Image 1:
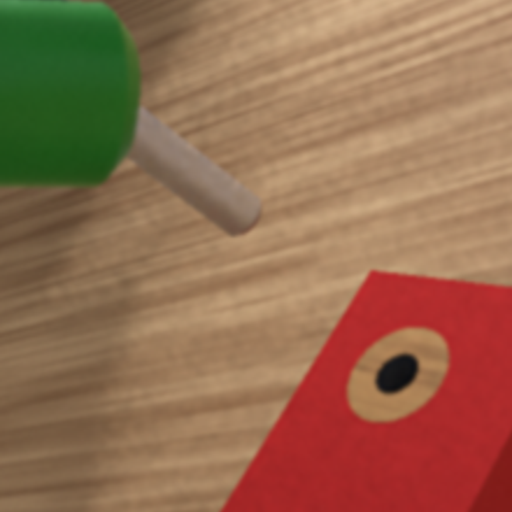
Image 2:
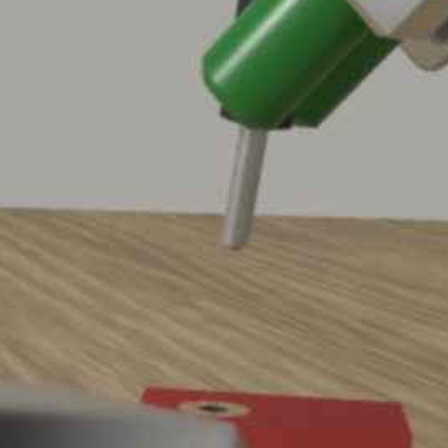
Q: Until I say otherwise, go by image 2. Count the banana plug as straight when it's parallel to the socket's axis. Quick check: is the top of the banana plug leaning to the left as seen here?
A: No.
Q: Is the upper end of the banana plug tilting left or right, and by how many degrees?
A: Right, 6 degrees
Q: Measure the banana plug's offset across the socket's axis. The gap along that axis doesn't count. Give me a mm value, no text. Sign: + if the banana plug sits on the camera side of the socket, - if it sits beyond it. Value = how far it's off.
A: -1.5
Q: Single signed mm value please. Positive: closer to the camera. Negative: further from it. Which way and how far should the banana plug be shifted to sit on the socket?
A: 1.5
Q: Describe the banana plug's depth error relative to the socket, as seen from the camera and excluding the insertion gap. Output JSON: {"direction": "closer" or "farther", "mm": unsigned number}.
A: {"direction": "farther", "mm": 1.5}
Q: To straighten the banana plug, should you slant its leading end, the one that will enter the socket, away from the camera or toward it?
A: toward
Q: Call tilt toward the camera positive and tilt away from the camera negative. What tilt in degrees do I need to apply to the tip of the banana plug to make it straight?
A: +9°
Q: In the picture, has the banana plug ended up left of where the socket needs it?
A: No
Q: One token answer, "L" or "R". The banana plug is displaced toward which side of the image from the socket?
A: R
